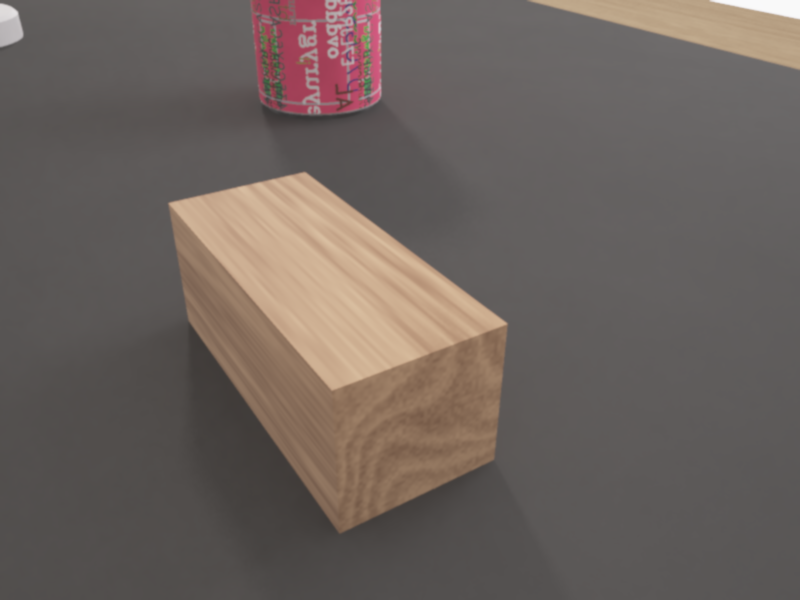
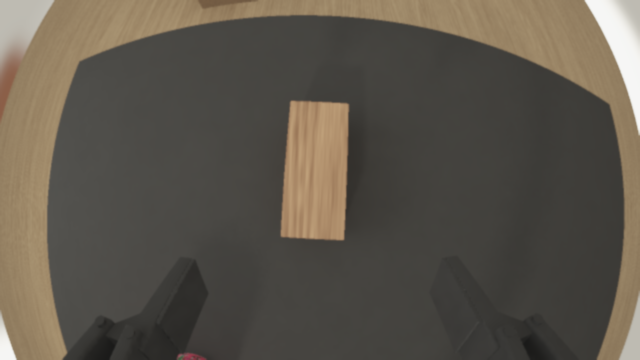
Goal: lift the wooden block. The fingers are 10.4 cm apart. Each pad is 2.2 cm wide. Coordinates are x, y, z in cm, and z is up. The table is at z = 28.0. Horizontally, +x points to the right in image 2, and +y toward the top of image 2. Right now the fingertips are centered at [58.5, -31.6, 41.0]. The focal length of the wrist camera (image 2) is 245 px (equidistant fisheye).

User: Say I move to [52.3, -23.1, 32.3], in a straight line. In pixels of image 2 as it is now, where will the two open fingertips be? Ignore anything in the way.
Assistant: [188, 145] and [306, 141]

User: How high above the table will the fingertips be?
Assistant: 4.3 cm

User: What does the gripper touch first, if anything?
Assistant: The wooden block
